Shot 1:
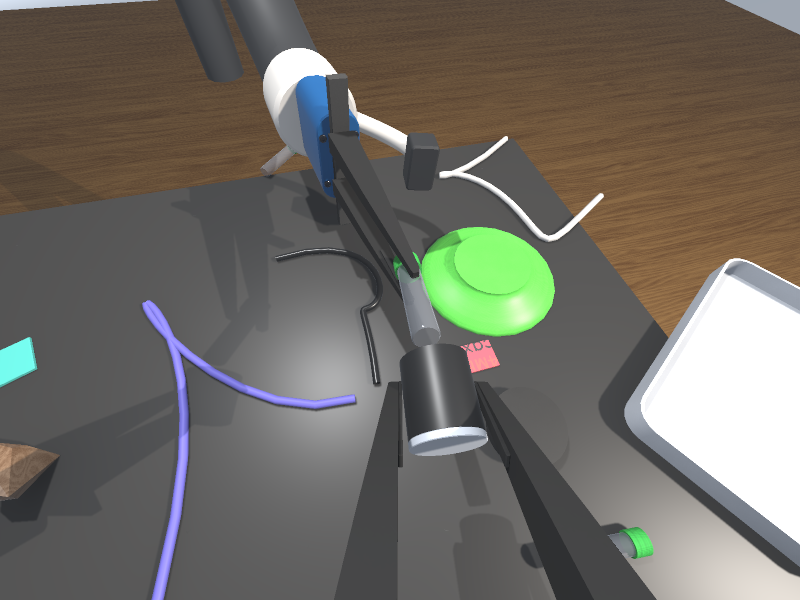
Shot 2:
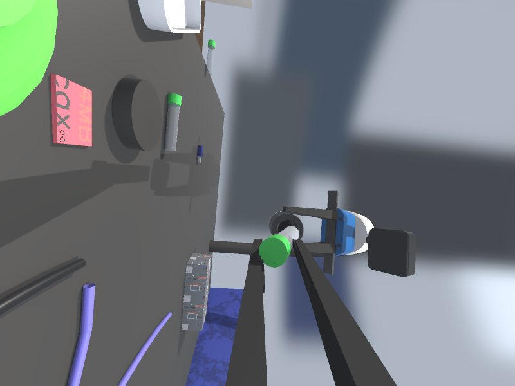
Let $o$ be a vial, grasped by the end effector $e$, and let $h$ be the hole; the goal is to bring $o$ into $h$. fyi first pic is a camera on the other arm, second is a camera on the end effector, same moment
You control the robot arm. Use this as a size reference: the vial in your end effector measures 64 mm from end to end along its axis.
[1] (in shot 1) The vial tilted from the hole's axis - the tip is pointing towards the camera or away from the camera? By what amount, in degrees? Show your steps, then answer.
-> Tip at (426,338)
30 mm back along its center line: (415,296)
If it were straight, that would be at (416,281)
The difference has a component of 11.9 px away from the camera
At about 1.3 px/mm, that's 11.9 / 1.3 = 9.2 mm
Its back end leans asin(9.2 / 30) = 18° that way, so its tip points towards the camera
Answer: towards, 18°
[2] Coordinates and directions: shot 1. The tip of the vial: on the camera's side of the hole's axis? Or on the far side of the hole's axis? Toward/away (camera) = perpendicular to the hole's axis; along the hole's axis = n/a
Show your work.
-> Shot 1: tip at (426,338), hole at (433,360)
Shot 2: tip at (291,233), hole at (287,229)
Let g be the gap along the axis, d the offset away from shot 1's camera, and s the offset to the right in shot 1
s ≈ -1.1 mm
In shot 1 it looks 9.2 mm out along the axis: 0.91 g - 0.42 d = 9.2
In shot 2 it looks 4.3 mm out along the axis: 0.21 g - 0.86 d - 0.47 s = 4.3
Solving: g = 9.1 mm, d = -2.2 mm
Answer: camera's side
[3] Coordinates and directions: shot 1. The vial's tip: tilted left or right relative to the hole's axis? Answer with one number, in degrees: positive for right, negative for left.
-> 4
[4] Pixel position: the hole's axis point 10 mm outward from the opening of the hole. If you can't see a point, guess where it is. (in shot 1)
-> (429,338)
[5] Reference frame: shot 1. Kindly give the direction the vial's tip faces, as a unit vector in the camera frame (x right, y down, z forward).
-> [0.11, 0.57, -0.81]
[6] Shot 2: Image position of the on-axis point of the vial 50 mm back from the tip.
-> (278,246)
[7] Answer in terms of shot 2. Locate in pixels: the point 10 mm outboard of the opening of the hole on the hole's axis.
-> (289,231)
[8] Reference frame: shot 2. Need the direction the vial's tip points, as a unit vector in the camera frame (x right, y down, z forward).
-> [0.30, 0.04, 0.95]
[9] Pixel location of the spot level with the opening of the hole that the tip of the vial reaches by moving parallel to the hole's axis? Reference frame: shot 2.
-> (289,231)
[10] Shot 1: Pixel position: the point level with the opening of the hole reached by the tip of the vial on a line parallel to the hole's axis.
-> (430,358)
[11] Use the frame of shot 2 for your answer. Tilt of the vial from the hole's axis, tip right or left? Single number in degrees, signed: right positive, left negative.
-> 18
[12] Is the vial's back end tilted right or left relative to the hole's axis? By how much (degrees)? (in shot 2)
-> left, 18°
